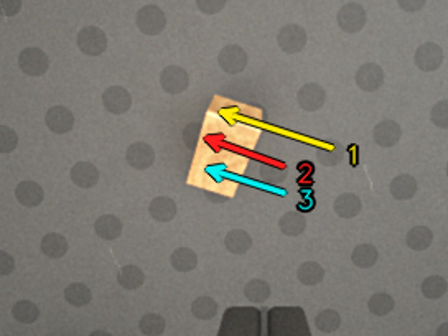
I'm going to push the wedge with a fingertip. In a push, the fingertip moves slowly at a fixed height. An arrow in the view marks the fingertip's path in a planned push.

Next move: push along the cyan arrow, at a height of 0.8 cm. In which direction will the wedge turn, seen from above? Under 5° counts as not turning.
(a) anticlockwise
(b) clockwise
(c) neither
b
